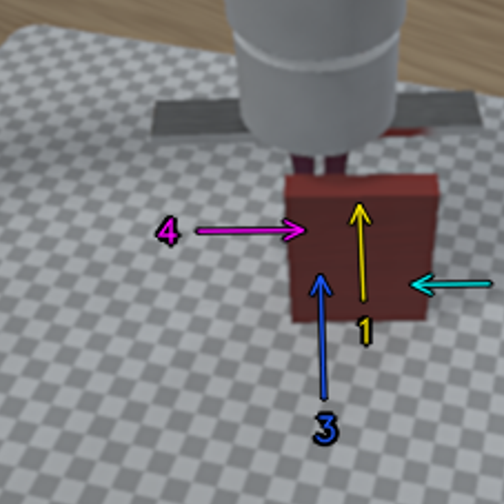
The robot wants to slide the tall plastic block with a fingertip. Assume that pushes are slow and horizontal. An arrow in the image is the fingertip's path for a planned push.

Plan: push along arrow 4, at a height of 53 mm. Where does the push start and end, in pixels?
From [198, 231] to [302, 230]

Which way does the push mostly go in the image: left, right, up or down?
right

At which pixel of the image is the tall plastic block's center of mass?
[360, 252]

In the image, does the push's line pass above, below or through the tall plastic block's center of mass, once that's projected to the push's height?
Through it

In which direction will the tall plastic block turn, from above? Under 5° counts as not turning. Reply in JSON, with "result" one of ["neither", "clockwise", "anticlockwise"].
{"result": "neither"}
